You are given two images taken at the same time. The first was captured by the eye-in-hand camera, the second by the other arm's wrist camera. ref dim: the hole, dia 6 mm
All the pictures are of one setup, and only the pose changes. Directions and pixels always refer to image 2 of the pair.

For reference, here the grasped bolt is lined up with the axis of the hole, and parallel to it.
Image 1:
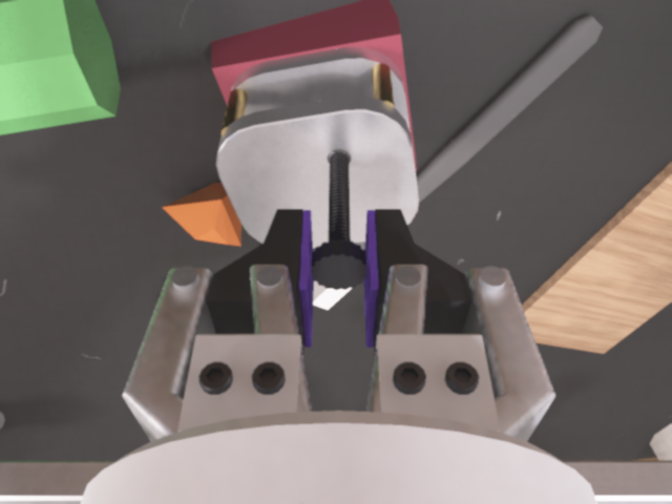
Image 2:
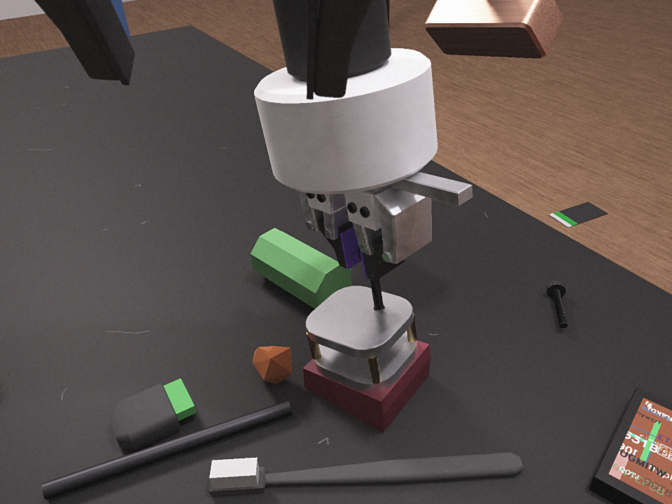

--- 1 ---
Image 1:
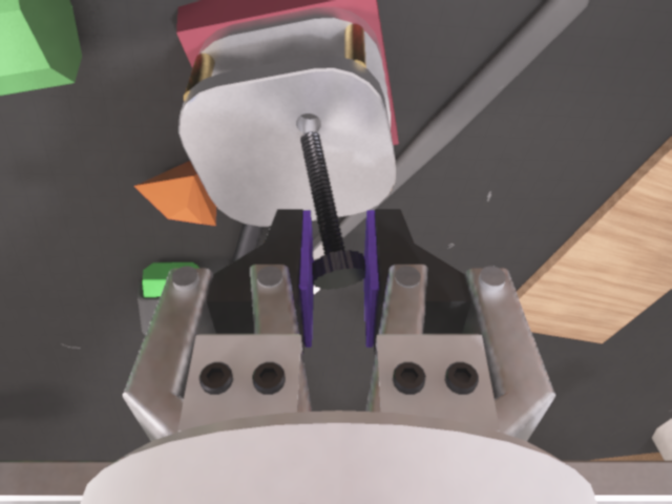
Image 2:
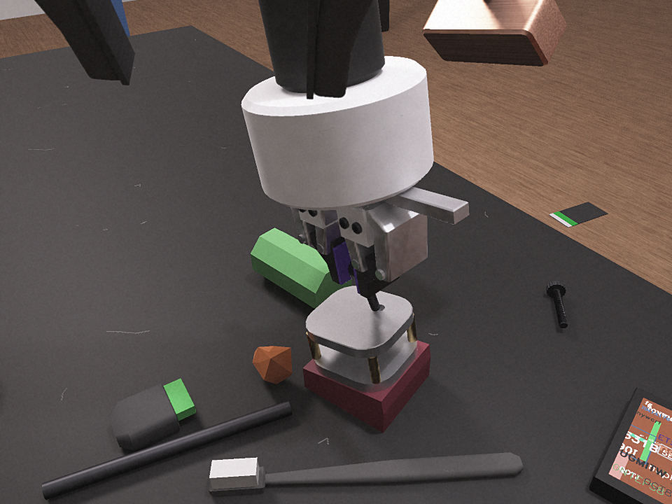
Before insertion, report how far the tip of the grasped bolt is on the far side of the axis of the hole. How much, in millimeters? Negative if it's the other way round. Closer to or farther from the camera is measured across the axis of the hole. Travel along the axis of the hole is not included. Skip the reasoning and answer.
-1.8
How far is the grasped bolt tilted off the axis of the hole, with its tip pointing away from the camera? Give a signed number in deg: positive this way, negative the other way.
+20
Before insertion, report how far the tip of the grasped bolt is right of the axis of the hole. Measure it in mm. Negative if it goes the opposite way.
-1.8
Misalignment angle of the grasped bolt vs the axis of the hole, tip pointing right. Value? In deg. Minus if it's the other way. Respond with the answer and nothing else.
+7
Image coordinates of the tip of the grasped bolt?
(375, 307)
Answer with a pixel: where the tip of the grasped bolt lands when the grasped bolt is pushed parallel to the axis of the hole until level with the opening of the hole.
(376, 310)
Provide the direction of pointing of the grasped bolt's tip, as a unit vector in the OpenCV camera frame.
[0.25, 0.61, 0.75]

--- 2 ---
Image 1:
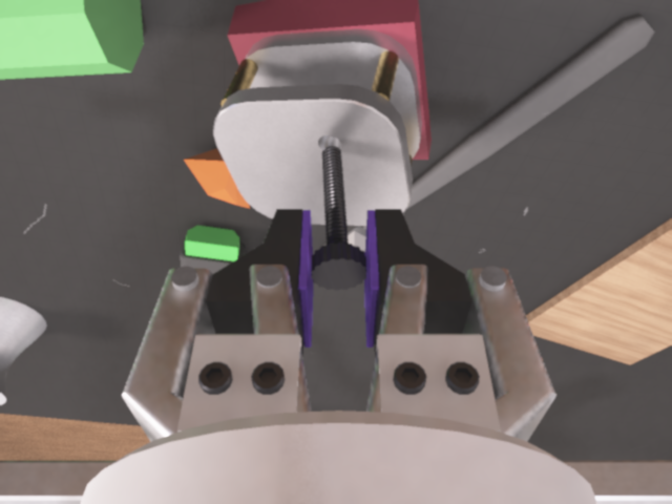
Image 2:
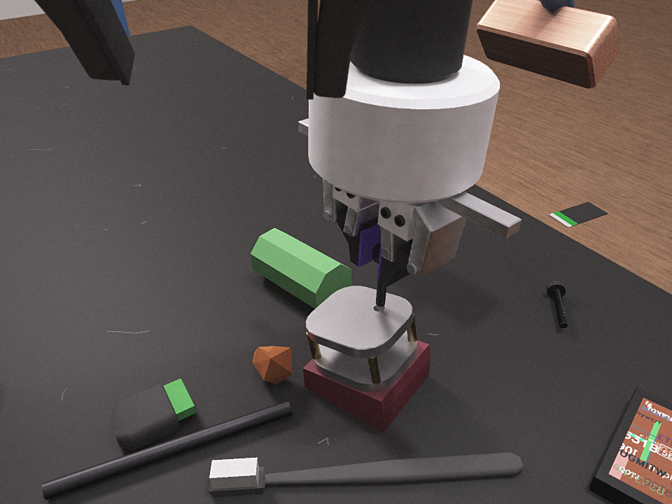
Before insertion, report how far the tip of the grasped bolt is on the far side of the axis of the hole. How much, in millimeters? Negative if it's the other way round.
-0.7
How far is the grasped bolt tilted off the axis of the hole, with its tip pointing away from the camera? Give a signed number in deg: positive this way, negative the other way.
+11
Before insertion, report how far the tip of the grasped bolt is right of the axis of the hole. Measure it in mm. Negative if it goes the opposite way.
+0.9
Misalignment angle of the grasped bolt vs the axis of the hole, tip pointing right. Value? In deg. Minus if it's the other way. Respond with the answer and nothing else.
-10
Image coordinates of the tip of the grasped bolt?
(380, 303)
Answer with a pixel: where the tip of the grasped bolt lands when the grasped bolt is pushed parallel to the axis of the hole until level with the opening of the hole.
(381, 308)
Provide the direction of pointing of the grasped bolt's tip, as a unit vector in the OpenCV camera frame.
[-0.01, 0.76, 0.65]
